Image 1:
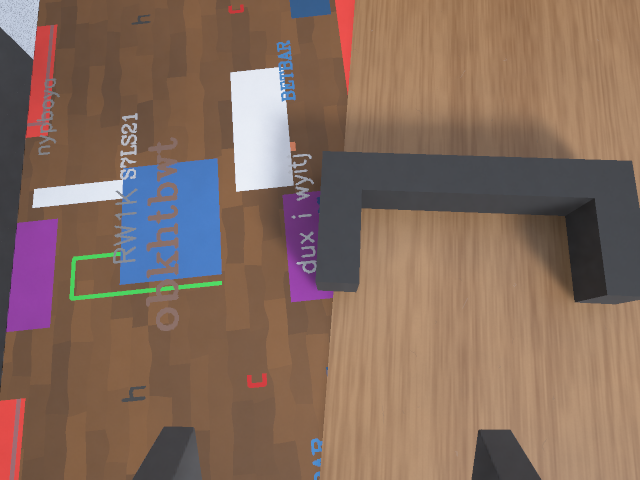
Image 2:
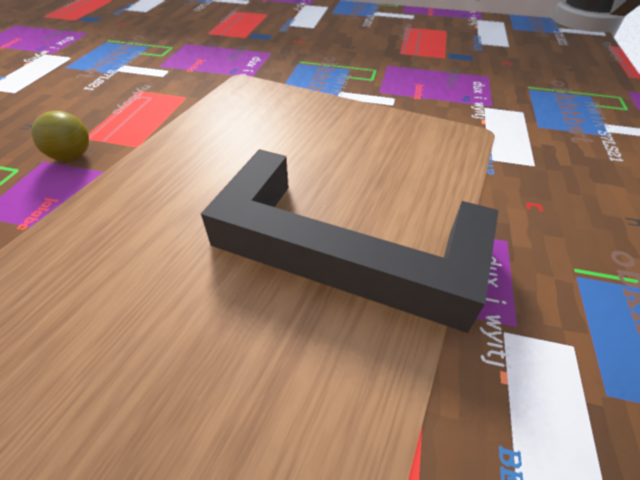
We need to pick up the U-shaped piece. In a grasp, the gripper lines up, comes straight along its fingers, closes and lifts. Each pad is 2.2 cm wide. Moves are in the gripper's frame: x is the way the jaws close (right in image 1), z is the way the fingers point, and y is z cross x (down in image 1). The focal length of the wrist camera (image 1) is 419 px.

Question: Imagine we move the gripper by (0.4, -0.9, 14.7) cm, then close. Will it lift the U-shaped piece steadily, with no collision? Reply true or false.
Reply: true
